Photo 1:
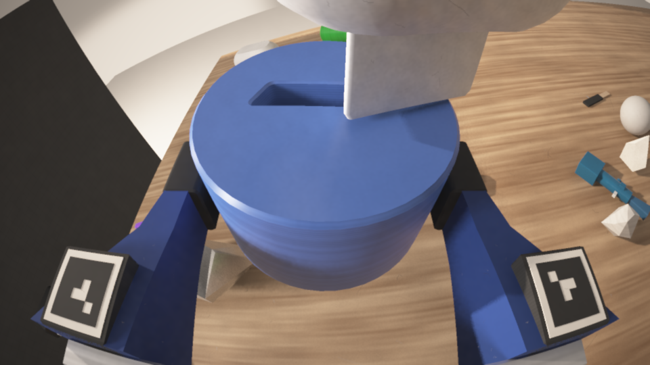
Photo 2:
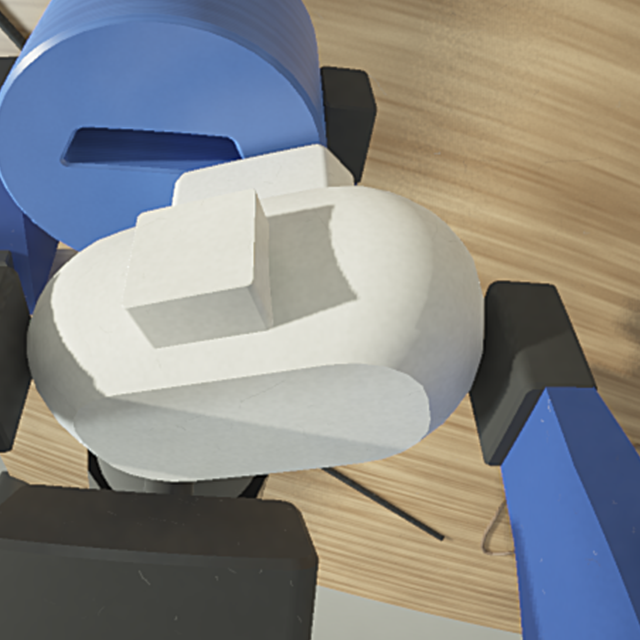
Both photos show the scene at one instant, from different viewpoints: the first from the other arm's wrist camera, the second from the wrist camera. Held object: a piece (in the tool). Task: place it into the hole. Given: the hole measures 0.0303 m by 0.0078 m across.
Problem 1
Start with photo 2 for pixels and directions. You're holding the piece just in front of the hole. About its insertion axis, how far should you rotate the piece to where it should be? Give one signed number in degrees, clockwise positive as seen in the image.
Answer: +23.2°
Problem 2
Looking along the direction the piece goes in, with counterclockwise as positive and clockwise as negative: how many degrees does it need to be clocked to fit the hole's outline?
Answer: -23.2°
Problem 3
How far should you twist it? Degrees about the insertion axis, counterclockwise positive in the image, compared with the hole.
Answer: -23.2
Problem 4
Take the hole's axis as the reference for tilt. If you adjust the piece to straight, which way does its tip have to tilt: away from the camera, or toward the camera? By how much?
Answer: Toward the camera, 2.3 degrees
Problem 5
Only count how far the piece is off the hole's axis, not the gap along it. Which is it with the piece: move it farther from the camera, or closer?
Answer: Move it closer to the camera, 1.2 mm.
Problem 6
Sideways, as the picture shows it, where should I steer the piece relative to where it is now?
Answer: Further left
